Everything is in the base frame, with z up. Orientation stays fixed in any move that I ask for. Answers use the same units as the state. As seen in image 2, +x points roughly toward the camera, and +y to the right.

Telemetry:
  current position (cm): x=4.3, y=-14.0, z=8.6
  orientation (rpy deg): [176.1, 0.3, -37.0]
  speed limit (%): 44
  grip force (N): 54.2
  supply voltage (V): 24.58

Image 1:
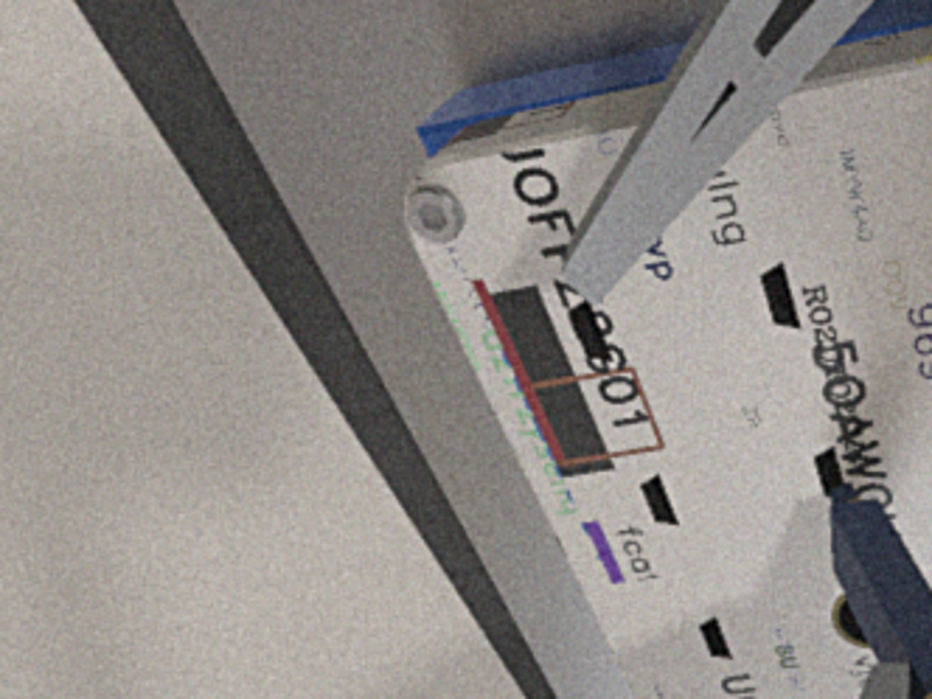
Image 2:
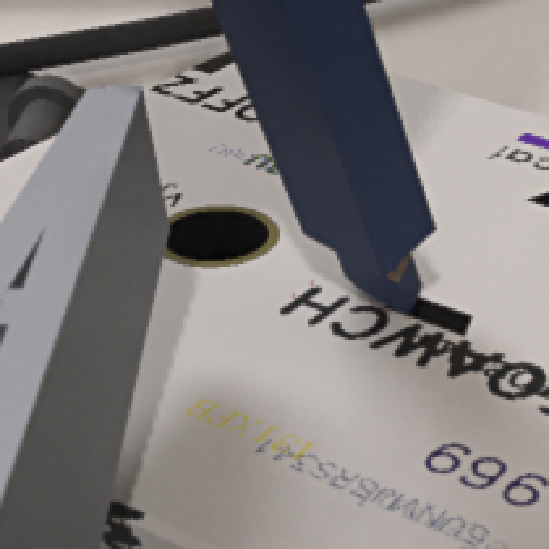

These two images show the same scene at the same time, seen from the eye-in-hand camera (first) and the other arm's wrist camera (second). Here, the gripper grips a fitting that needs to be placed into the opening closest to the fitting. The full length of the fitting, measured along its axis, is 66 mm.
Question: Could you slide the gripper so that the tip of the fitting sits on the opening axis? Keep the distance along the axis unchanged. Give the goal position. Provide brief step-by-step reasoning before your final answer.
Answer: Now at x=4.3, y=-14.0, z=8.6
Move by x=0.2, y=0.4, z=0.0
x: 4.3 + 0.2 = 4.5
y: -14.0 + 0.4 = -13.6
z: 8.6 + 0.0 = 8.6
Answer: x=4.5, y=-13.6, z=8.6
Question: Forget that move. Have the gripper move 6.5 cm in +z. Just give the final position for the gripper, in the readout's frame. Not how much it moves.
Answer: x=4.3, y=-14.0, z=15.1
